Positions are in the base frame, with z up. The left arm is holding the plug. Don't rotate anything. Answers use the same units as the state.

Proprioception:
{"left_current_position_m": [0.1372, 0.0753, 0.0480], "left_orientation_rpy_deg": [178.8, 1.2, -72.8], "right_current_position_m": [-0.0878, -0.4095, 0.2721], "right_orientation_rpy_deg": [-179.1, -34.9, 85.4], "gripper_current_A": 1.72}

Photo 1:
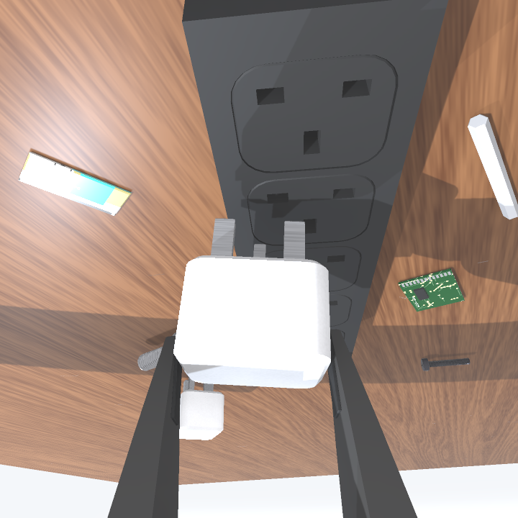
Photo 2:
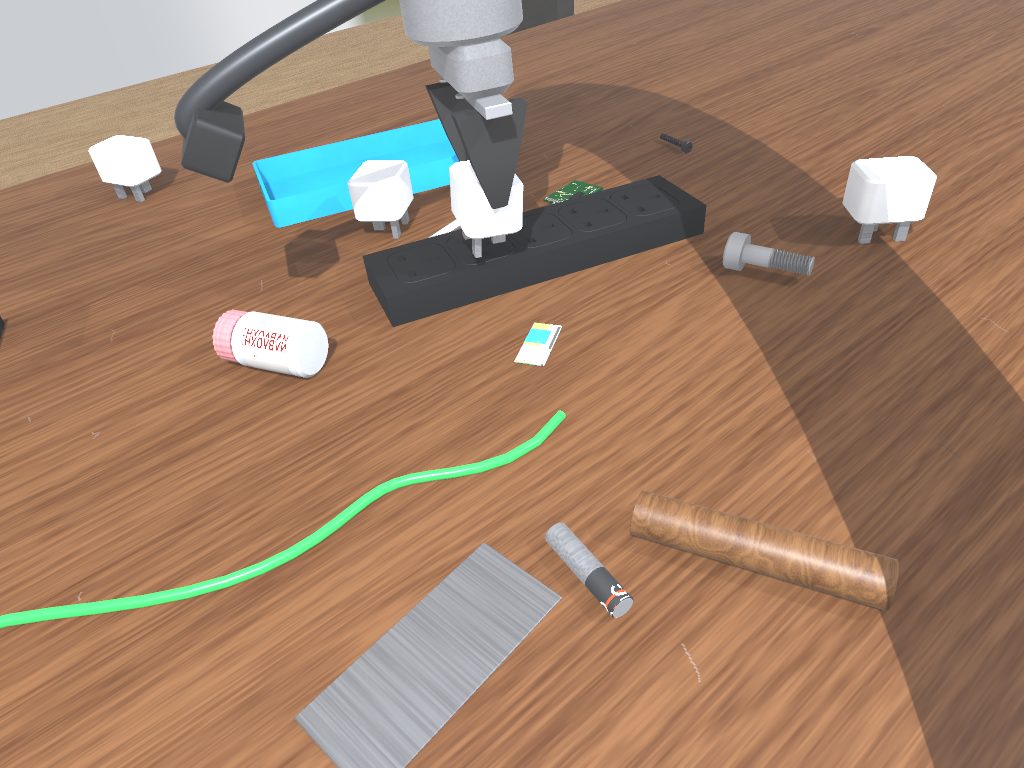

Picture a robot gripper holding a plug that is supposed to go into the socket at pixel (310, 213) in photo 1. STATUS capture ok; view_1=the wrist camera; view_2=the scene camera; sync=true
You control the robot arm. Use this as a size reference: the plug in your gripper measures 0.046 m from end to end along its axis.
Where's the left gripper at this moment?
[0.1372, 0.0753, 0.0480]
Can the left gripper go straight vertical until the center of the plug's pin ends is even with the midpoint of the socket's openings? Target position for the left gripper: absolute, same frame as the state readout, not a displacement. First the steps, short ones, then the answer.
Now at [0.1372, 0.0753, 0.0480]
Move by [0.0000, 0.0000, -0.0102]
x: 0.1372 + 0.0000 = 0.1372
y: 0.0753 + 0.0000 = 0.0753
z: 0.0480 - 0.0102 = 0.0378
Answer: [0.1372, 0.0753, 0.0378]
